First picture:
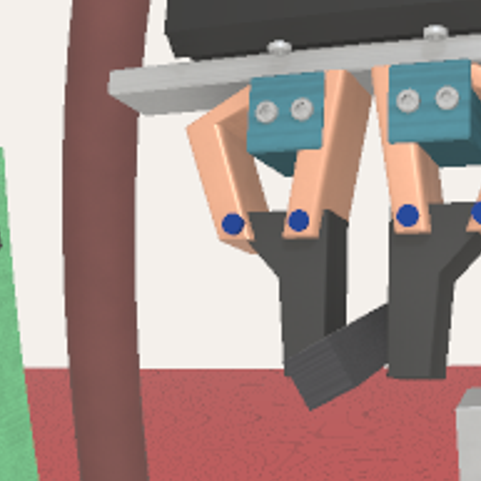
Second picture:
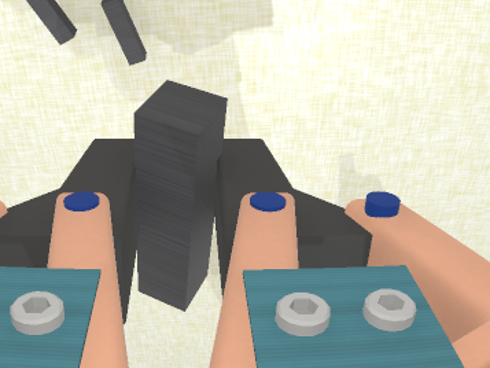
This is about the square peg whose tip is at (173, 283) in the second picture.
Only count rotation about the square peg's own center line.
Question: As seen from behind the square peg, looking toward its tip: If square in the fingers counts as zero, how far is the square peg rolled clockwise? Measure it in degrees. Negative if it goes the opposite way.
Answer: 26

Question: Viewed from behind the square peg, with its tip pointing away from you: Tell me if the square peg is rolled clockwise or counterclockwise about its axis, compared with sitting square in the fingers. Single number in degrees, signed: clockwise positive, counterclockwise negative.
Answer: 26

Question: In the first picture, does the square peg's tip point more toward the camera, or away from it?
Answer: Toward
